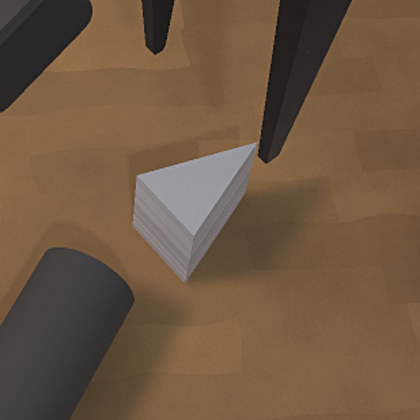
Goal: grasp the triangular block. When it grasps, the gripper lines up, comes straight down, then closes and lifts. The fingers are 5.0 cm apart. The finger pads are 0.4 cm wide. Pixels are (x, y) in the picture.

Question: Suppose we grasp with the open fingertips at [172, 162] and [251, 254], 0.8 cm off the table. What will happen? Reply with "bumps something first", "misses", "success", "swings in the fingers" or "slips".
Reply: success
